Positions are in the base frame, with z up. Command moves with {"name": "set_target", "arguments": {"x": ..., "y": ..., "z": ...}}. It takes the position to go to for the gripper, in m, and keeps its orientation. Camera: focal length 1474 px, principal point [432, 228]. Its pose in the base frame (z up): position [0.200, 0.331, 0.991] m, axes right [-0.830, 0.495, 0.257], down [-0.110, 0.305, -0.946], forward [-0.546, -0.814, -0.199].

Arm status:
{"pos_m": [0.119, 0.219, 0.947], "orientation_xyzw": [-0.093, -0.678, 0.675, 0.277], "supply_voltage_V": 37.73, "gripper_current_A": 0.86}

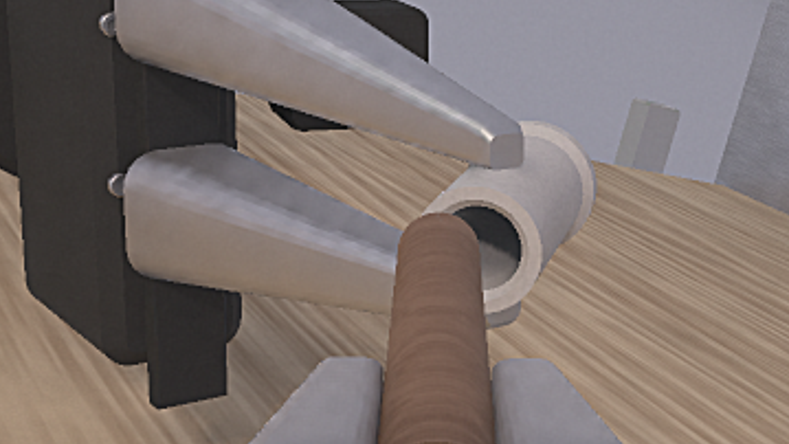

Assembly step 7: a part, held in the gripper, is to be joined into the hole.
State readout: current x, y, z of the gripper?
[0.119, 0.219, 0.947]
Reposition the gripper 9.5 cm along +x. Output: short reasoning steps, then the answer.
Now at [0.119, 0.219, 0.947]
Move by [0.095, 0.000, 0.000]
x: 0.119 + 0.095 = 0.214
y: 0.219 + 0.000 = 0.219
z: 0.947 + 0.000 = 0.947
Answer: {"name": "set_target", "arguments": {"x": 0.214, "y": 0.219, "z": 0.947}}
